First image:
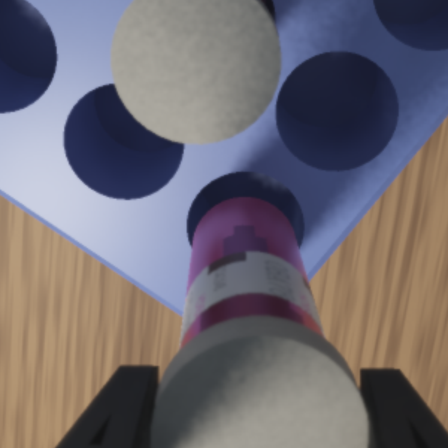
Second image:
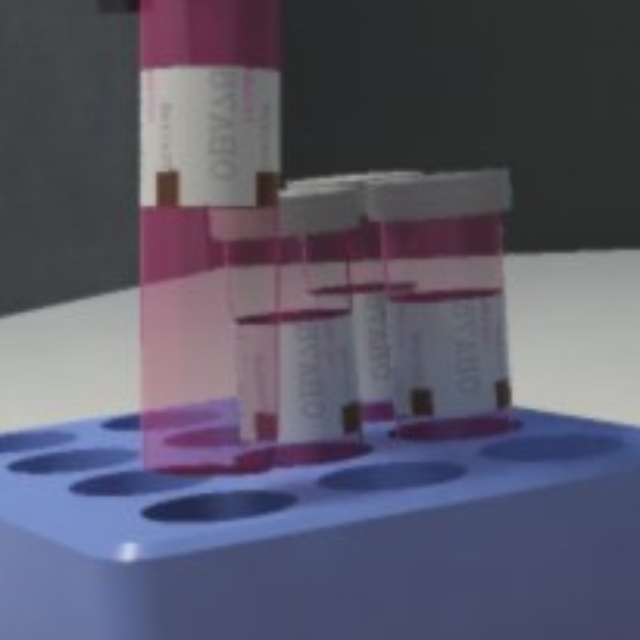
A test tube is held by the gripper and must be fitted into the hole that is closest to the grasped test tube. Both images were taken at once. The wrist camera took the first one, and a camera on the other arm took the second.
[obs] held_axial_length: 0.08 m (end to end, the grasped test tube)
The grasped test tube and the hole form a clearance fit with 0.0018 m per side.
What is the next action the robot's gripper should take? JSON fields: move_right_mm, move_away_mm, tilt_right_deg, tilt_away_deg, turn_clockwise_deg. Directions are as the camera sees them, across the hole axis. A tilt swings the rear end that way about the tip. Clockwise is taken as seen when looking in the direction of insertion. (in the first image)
{"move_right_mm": 0.0, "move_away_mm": -1.7, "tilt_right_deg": -2, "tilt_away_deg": 6, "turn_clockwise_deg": 0}
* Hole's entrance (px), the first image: (245, 227)
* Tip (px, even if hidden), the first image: (244, 246)
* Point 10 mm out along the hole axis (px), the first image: (244, 245)
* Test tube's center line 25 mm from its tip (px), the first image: (247, 285)
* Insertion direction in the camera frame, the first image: [0.02, -0.30, 0.95]
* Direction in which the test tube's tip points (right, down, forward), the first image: [-0.02, -0.20, 0.98]
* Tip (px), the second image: (210, 470)
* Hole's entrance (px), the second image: (219, 506)
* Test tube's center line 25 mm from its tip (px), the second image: (210, 304)
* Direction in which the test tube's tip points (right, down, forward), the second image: [0.00, 1.00, 0.09]
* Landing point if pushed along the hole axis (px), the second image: (213, 508)
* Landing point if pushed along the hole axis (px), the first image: (244, 235)
